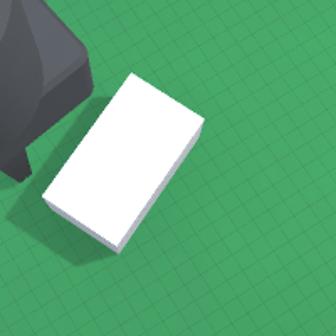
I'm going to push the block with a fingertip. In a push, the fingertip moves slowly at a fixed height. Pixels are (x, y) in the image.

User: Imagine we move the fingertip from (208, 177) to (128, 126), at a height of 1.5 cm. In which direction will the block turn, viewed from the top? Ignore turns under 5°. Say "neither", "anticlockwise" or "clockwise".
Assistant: anticlockwise
